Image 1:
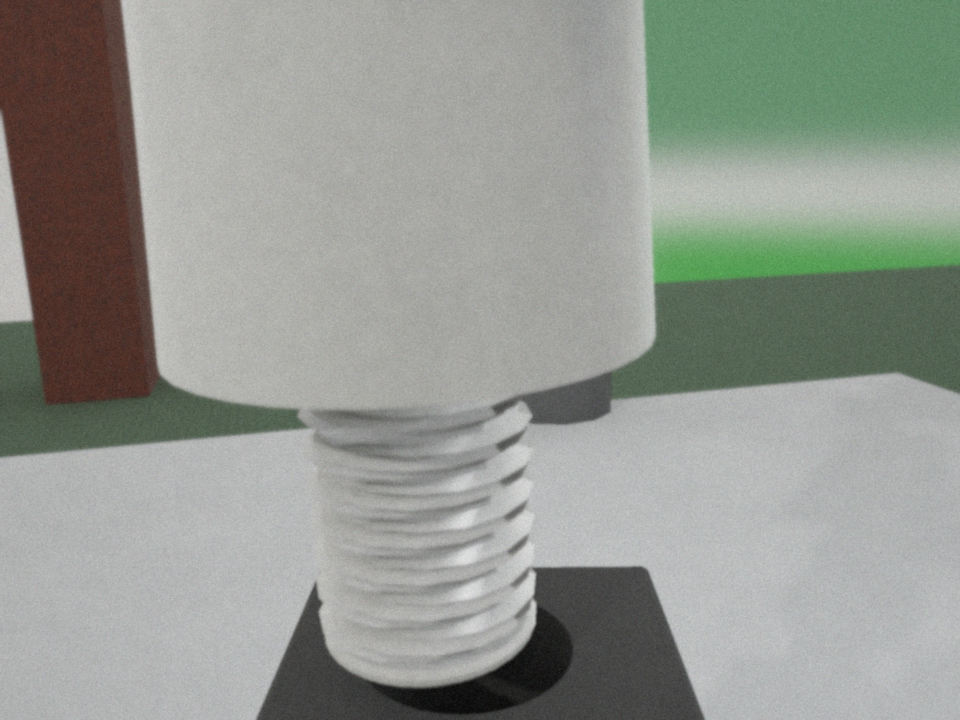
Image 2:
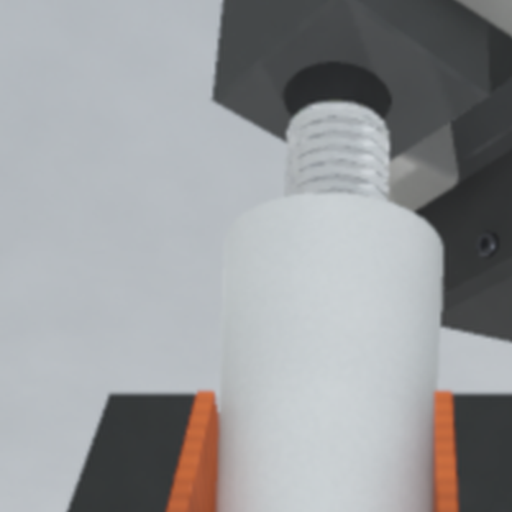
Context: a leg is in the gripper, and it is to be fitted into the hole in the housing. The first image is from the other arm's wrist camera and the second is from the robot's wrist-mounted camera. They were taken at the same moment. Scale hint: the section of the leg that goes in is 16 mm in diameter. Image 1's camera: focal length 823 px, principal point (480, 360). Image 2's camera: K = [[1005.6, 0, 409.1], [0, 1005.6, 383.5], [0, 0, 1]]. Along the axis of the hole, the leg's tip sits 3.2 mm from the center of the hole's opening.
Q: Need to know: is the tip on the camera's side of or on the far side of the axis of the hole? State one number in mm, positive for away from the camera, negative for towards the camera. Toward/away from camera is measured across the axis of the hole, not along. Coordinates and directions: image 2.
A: 3.4
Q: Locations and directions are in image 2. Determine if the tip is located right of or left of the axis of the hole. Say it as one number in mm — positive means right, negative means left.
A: 0.4
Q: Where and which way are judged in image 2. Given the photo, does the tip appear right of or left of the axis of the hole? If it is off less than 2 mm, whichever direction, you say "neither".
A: neither
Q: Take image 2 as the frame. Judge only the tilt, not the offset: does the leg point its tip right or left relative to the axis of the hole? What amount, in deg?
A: 0°
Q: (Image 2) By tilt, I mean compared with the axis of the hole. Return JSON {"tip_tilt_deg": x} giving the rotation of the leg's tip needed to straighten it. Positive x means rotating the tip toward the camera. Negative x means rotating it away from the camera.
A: {"tip_tilt_deg": -2}
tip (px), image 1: (430, 625)
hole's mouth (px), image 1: (465, 645)
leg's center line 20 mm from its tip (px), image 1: (413, 364)
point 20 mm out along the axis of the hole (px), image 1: (459, 397)
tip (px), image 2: (338, 131)
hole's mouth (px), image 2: (337, 100)
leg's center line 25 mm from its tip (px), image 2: (333, 272)
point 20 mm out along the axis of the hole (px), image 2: (333, 208)
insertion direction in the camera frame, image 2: [0.00, -0.90, 0.43]
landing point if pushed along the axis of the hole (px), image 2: (339, 115)
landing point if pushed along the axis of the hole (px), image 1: (431, 663)
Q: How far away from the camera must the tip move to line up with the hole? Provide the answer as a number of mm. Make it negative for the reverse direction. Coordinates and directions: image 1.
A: 2.3
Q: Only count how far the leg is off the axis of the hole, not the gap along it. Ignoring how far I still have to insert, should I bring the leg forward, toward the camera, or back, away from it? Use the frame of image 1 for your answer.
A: I should bring it back.
